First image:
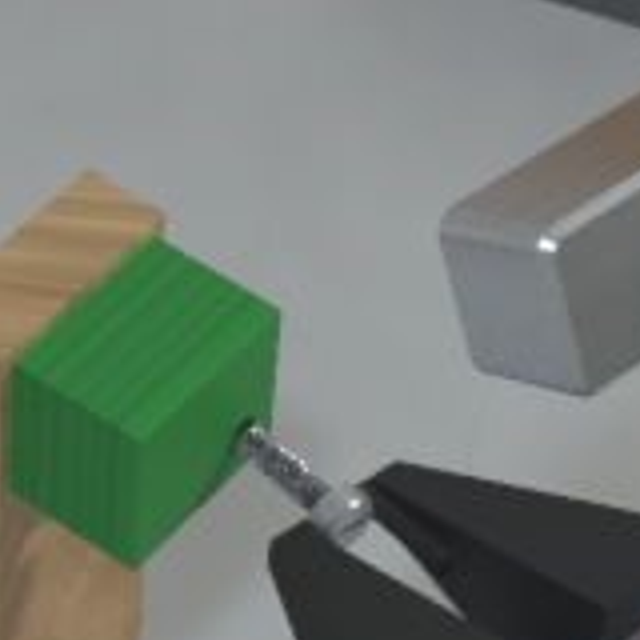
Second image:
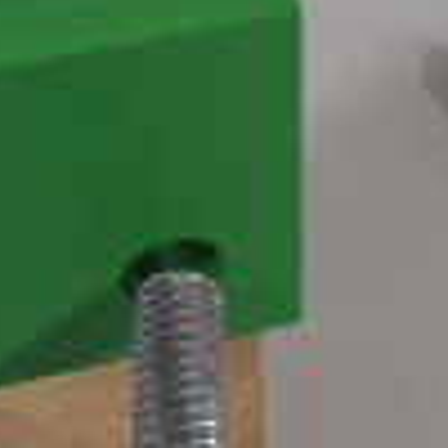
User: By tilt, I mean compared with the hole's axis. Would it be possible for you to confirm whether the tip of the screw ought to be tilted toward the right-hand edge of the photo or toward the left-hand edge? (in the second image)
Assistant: It ought to be tilted toward the left-hand edge.
